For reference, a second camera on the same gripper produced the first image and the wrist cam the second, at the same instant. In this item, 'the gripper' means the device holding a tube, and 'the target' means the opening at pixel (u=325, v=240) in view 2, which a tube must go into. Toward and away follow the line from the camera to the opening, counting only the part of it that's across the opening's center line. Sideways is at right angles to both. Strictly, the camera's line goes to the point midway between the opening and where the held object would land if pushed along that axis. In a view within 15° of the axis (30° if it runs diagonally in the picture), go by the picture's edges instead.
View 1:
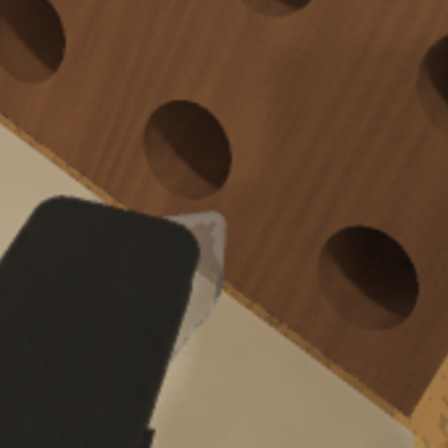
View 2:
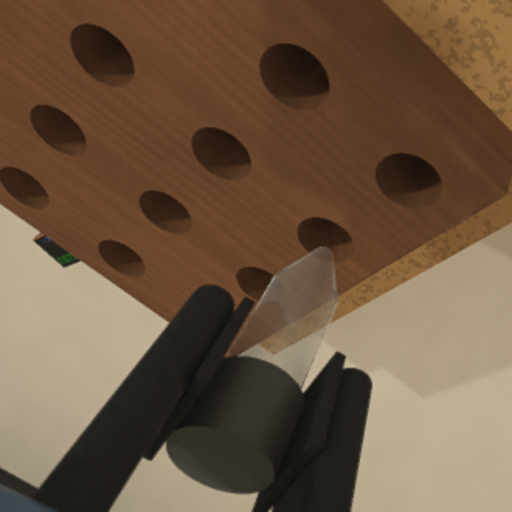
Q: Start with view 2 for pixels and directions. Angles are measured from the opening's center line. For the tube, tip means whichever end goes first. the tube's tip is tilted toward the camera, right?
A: no
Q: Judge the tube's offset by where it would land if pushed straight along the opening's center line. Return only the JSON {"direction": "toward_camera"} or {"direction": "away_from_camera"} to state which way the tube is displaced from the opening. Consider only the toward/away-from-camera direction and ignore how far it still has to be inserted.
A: {"direction": "toward_camera"}
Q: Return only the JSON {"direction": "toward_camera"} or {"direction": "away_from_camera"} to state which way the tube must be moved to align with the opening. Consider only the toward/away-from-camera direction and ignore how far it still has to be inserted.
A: {"direction": "away_from_camera"}
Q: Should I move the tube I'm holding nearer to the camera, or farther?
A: I should move it farther.
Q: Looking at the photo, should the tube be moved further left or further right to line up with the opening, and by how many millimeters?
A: Further left, 1.3 mm
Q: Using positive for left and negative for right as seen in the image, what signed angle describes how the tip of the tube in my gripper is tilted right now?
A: 2°
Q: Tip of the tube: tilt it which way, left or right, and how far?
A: 2° to the right
